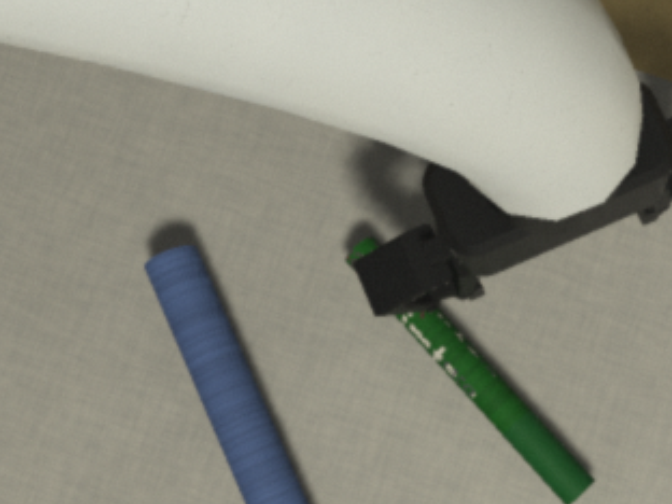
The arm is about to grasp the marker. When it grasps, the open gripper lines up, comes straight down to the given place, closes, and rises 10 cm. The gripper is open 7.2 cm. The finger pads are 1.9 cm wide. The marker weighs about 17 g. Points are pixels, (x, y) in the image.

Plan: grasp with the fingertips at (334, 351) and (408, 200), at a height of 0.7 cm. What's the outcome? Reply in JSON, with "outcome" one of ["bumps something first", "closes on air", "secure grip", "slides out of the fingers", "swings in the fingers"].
{"outcome": "secure grip"}
